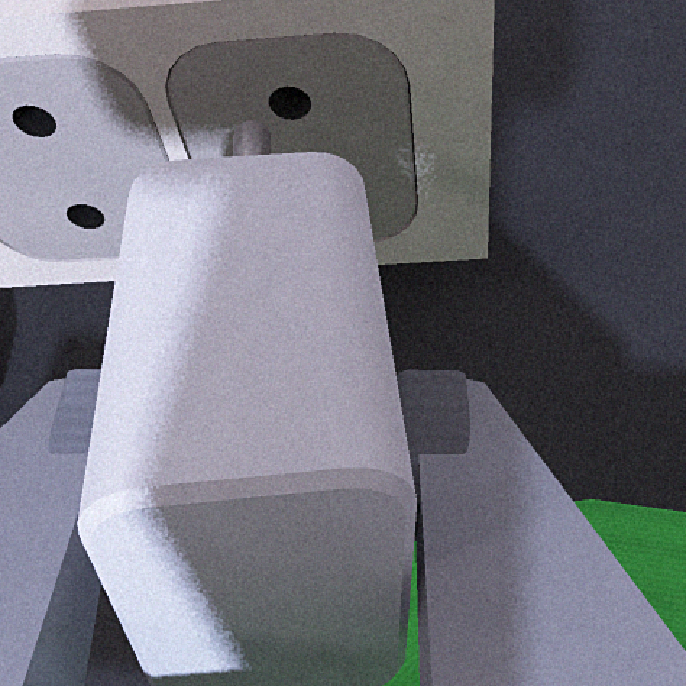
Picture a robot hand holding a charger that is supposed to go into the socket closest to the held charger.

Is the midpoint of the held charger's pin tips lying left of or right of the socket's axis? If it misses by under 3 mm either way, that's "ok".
left
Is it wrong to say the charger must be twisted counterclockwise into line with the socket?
No
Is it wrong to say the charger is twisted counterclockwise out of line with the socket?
Yes
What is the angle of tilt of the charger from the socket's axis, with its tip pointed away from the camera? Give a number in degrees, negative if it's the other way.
9
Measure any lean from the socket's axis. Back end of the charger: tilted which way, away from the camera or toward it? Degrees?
Toward the camera, 9°
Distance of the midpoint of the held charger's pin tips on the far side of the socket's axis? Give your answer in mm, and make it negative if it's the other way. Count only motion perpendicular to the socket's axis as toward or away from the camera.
-3.1
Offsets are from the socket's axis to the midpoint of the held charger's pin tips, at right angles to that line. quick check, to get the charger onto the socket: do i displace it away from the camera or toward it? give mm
away from the camera, 3.1 mm
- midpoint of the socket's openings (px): x=301, y=155
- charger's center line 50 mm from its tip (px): x=266, y=550
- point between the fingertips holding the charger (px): x=270, y=389
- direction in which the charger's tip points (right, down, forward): [-0.12, -0.70, 0.71]
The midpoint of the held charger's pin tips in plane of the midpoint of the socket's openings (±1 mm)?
no
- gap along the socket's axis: 11.3 mm
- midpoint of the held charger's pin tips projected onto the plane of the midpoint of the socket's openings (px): x=265, y=135
